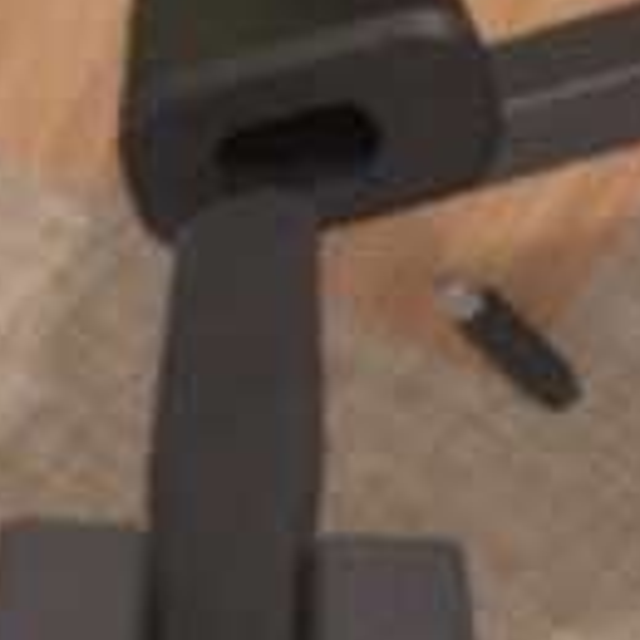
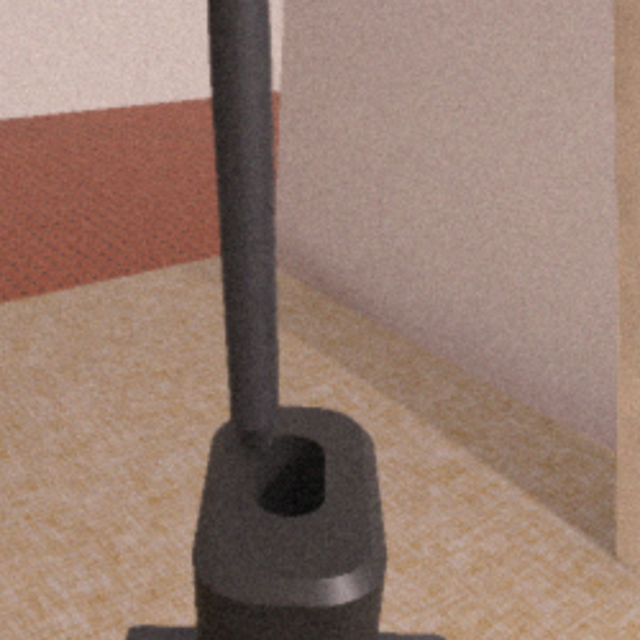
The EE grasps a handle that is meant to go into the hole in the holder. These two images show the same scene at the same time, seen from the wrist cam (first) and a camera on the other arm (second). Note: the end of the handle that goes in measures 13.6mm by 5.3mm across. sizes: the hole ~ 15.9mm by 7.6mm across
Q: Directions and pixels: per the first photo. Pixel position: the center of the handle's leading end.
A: (246, 210)
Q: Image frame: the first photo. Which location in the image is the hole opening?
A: (297, 151)
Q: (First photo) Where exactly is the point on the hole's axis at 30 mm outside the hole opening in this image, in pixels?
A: (320, 306)
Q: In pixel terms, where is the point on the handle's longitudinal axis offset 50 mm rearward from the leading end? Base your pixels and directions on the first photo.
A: (230, 565)
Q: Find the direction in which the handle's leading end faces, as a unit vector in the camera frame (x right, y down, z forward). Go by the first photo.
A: [0.05, -0.52, 0.85]
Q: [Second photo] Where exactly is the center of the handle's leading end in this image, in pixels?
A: (257, 434)
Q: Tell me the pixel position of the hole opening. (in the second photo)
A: (290, 473)
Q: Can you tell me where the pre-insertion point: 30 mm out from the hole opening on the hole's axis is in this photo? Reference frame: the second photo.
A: (298, 192)
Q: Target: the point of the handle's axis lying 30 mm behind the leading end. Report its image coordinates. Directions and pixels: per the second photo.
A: (245, 154)
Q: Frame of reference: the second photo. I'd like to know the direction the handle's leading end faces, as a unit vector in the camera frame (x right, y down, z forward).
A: [0.02, 0.84, 0.55]
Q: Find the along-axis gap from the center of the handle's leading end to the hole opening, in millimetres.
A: 1.2 mm
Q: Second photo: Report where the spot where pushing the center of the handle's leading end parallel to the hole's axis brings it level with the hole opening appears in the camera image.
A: (257, 443)
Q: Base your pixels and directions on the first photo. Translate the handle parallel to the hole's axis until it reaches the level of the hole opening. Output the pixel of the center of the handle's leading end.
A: (246, 205)
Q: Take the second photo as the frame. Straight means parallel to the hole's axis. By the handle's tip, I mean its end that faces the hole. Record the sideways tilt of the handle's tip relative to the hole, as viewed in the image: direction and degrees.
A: Right, 2.1°
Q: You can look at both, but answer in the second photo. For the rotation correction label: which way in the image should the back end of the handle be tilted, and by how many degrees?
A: Right, 2.1°
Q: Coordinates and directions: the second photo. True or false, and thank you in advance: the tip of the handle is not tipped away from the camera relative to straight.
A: True
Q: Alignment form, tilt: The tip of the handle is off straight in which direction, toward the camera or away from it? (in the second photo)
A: The tip is off straight by 3.8° toward the camera.
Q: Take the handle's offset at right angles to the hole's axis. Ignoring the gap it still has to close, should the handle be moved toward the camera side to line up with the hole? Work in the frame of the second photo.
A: Yes
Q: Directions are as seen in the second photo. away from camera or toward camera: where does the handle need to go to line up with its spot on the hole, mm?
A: toward camera, 6.1 mm
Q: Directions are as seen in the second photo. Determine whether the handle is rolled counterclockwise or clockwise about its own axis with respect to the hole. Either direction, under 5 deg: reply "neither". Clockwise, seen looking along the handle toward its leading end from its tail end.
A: neither
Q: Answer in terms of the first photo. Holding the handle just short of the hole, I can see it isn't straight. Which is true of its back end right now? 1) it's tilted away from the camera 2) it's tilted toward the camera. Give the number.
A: 1
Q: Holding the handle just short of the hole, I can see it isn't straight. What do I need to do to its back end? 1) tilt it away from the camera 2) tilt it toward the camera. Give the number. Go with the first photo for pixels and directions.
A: 2
